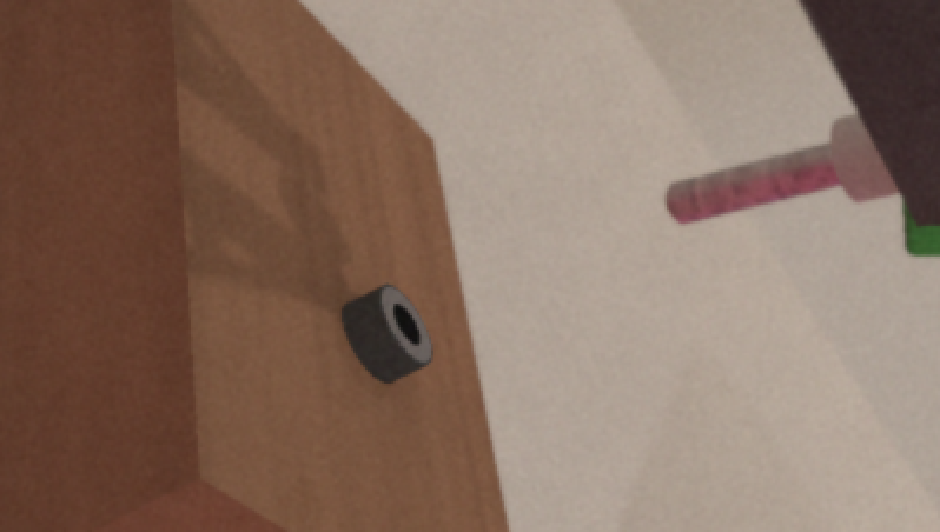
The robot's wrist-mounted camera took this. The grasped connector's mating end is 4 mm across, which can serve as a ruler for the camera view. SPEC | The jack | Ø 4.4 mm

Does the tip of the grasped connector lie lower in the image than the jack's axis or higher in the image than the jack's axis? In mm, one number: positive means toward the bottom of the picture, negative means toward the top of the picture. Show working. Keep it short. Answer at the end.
Tip at [673, 204], jack at [406, 324]
Gap along the axis ≈ 28.0 mm
Pushed straight in, it lands at [406, 338]
Its miss has a component of 11.9 px toward the bottom of the picture
Scale that way ≈ 10.85 px/mm
Offset = 11.9 / 10.85 = 1.1 mm
So: 1.1

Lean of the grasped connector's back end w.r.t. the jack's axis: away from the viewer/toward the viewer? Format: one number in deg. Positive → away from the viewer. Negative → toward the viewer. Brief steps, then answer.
If it were straight, the grasped connector would be seen about 79° from end-on
It's seen about 61° from end-on
Its back end leans 79 - 61 = 18° toward the viewer, so its tip points away from the viewer
So: -18

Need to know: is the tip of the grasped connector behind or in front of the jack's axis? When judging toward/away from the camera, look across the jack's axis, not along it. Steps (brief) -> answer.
Tip at [673, 204], jack at [406, 324]
Gap along the axis ≈ 28.0 mm
Pushed straight in, it lands at [406, 338]
Its miss has a component of 6.6 px toward the viewer
Scale that way ≈ 4.01 px/mm
Offset = 6.6 / 4.01 = 1.6 mm
So: In front

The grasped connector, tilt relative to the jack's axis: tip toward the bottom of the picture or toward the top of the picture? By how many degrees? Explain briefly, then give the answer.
Tip at [673, 204]
10 mm back along its center line: [769, 180]
If it were straight, that would be at [770, 156]
The difference has a component of 21.1 px toward the bottom of the picture
At about 11.17 px/mm, that's 21.1 / 11.17 = 1.9 mm
Its back end leans asin(1.9 / 10) = 11° that way, so its tip points toward the top of the picture
So: 11° up
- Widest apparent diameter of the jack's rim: 47 px
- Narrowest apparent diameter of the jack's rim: 17 px
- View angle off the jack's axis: 69°
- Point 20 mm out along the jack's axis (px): [594, 230]
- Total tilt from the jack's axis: 21°
